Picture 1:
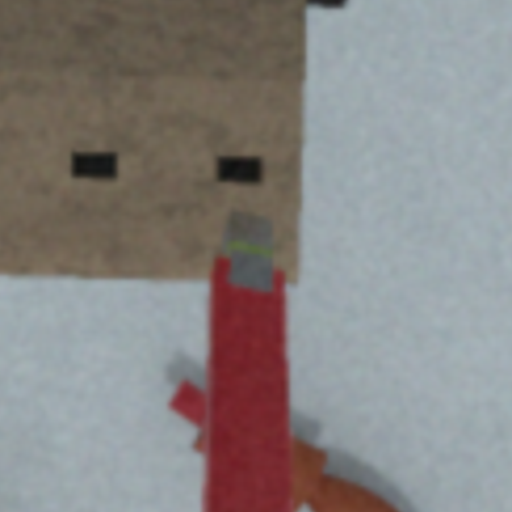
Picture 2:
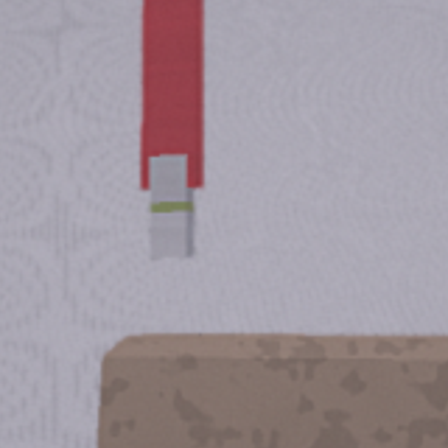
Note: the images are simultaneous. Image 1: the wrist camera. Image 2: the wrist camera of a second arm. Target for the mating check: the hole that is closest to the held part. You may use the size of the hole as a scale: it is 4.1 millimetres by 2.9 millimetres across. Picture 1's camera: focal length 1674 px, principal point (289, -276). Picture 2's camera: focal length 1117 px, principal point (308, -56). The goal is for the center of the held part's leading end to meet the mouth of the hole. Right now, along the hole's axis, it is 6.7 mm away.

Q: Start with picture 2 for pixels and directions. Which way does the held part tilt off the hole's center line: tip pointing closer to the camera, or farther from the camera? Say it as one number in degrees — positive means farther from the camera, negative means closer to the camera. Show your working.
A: Tip at (172, 257)
20 mm back along its center line: (173, 44)
If it were straight, that would be at (181, 46)
The difference has a component of 1.7 px closer to the camera
At about 2.32 px/mm, that's 1.7 / 2.32 = 0.7 mm
Its back end leans asin(0.7 / 20) = 2° that way, so its tip points farther from the camera
So: +2
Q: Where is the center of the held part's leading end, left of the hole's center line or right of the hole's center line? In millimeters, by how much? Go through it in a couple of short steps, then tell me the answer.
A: Tip at (172, 257), hole at (180, 334)
Gap along the axis ≈ 6.7 mm
Pushed straight in, it lands at (168, 334)
Its miss has a component of 11.5 px left
Scale that way ≈ 11.11 px/mm
Offset = 11.5 / 11.11 = 1.0 mm
So: 1.0 mm left
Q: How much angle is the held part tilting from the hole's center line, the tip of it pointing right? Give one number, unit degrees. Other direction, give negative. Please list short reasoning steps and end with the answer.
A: Tip at (172, 257)
20 mm back along its center line: (173, 44)
If it were straight, that would be at (181, 46)
The difference has a component of 8.6 px left
At about 10.28 px/mm, that's 8.6 / 10.28 = 0.8 mm
Its back end leans asin(0.8 / 20) = 2° that way, so its tip points right
So: +2
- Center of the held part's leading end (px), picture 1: (247, 224)
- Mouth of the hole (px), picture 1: (238, 169)
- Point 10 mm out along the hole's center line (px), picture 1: (233, 248)
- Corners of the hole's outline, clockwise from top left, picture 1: (215, 155), (262, 156), (261, 183), (215, 182)
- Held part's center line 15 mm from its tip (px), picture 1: (247, 353)
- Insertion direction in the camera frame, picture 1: [0.02, -0.40, 0.92]
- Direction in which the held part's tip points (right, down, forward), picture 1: [-0.02, -0.36, 0.93]
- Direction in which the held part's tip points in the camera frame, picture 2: [0.03, 0.96, -0.28]
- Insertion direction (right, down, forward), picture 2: [-0.01, 0.95, -0.32]
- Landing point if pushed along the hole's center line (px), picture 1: (250, 172)
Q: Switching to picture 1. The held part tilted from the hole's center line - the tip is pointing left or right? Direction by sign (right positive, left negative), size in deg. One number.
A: -2
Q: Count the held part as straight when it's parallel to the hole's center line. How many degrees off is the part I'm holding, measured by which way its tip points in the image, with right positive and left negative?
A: -2°
